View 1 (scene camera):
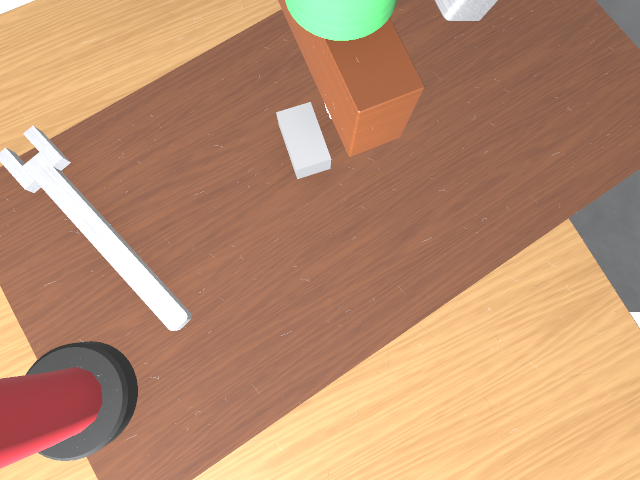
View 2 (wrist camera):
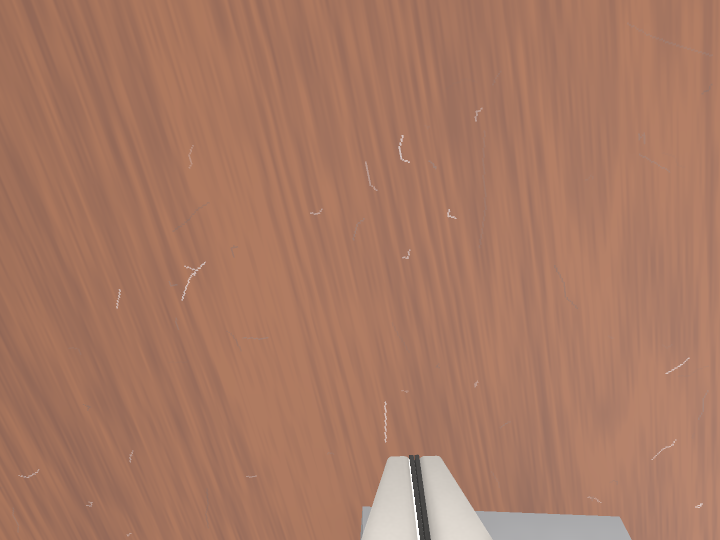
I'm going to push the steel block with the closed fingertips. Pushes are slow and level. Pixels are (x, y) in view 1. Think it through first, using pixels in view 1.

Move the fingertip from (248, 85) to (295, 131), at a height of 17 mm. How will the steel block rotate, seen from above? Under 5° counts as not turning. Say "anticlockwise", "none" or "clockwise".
Center of mass: (303, 141)
The line of the push goes through the center of mass.
That leaves almost no lever to turn it.
Answer: none
